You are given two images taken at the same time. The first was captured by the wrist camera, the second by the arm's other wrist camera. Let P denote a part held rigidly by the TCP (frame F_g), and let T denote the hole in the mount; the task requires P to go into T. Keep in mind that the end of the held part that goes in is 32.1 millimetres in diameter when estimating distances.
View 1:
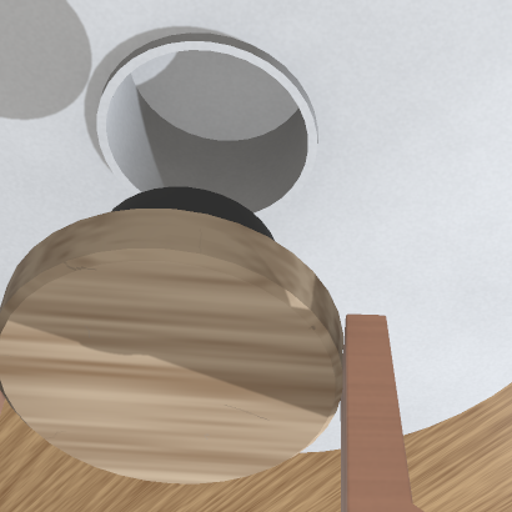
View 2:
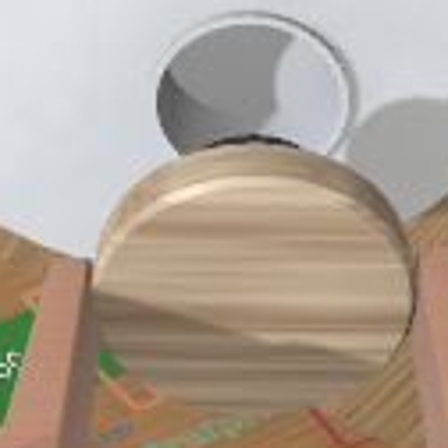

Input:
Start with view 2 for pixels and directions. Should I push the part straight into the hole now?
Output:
Yes. It's lined up and straight, so guide it straight in.
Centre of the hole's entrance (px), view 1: (208, 140)
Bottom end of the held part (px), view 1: (188, 259)
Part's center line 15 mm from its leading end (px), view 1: (177, 333)
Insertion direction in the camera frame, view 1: [-0.02, -0.74, 0.67]
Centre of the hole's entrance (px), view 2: (248, 105)
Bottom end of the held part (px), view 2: (251, 205)
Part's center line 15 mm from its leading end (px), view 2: (253, 268)
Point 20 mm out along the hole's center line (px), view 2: (250, 169)
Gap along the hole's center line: 29.6 mm
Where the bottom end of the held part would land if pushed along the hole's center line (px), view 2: (248, 106)
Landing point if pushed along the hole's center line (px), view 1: (207, 139)
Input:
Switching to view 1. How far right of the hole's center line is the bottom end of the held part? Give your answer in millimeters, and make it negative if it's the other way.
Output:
-0.1
